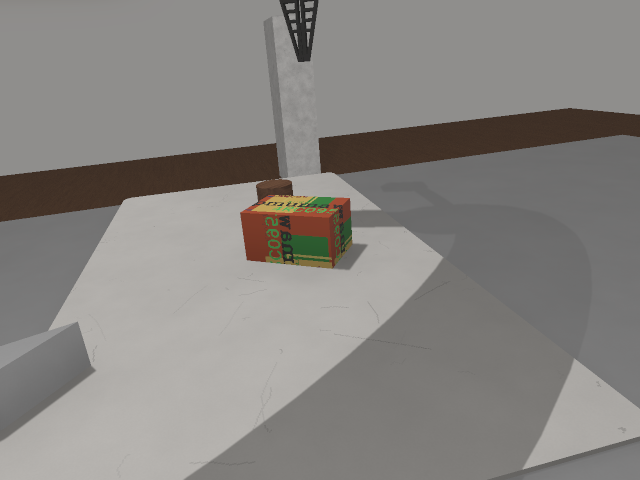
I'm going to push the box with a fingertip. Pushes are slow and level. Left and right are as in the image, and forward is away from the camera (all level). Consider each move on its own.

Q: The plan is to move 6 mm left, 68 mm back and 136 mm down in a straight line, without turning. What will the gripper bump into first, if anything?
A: The box

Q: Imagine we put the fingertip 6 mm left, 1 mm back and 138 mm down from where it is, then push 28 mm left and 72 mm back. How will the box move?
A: It slides, and turns counterclockwise by about 40° (seen from above).

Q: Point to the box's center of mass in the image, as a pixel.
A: (298, 229)

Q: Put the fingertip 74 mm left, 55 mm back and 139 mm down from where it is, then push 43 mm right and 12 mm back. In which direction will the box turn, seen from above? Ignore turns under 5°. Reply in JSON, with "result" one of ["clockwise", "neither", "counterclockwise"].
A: {"result": "neither"}

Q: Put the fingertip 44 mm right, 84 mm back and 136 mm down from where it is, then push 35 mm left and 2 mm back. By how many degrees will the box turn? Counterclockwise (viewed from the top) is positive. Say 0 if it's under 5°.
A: -8

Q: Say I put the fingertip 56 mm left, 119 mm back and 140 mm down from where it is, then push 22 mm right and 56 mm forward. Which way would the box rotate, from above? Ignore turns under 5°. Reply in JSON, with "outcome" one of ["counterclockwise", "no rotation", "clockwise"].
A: {"outcome": "clockwise"}

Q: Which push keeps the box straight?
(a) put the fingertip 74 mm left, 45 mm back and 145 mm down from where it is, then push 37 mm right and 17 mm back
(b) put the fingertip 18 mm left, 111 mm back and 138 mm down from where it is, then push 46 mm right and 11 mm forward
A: (a)

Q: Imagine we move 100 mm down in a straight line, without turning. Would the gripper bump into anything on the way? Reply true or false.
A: false

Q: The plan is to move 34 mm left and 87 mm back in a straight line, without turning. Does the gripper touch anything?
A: No.

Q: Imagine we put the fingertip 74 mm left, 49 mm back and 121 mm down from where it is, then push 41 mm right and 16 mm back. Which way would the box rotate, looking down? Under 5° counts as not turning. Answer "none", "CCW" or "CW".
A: none
